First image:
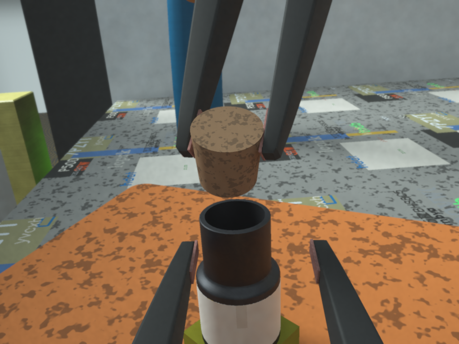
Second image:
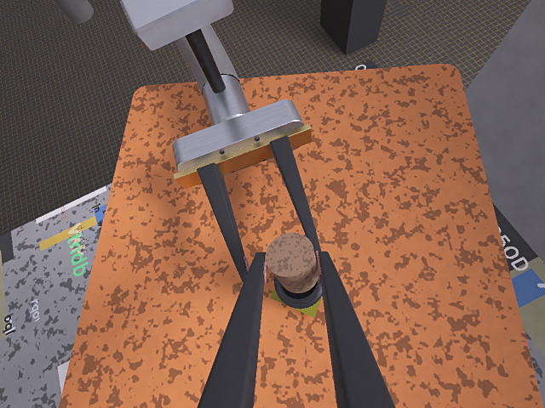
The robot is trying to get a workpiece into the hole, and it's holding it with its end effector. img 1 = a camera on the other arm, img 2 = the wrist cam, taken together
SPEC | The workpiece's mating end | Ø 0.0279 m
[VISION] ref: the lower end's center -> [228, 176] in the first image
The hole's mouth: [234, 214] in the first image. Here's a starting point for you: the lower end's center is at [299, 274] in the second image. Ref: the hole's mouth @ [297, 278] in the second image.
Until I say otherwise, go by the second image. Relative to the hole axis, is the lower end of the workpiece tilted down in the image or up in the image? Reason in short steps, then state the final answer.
Lower end at [299, 274]
20 mm back along its center line: [292, 259]
If it were straight, that would be at [297, 270]
The difference has a component of 11.4 px up in the image
At about 1.68 px/mm, that's 11.4 / 1.68 = 6.8 mm
Its upper end leans asin(6.8 / 20) = 20° that way, so its lower end points down in the image
Answer: Down
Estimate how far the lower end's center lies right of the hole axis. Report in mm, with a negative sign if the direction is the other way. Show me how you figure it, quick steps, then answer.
Lower end at [299, 274], hole at [297, 278]
Gap along the axis ≈ 20.0 mm
Pushed straight in, it lands at [300, 276]
Its miss has a component of 2.4 px right
Scale that way ≈ 1.38 px/mm
Offset = 2.4 / 1.38 = 1.7 mm
Answer: 1.7
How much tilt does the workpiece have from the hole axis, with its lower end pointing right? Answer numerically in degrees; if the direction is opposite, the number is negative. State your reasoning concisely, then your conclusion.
Lower end at [299, 274]
20 mm back along its center line: [292, 259]
If it were straight, that would be at [297, 270]
The difference has a component of 5.6 px left
At about 1.66 px/mm, that's 5.6 / 1.66 = 3.4 mm
Its upper end leans asin(3.4 / 20) = 10° that way, so its lower end points right
Answer: 10
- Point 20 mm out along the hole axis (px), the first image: [232, 175]
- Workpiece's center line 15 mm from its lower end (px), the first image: [227, 151]
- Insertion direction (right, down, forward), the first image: [0.06, 0.92, 0.39]
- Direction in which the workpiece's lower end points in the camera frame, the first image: [0.02, 0.71, 0.71]
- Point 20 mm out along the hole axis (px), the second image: [296, 275]
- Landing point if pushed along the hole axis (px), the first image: [230, 215]
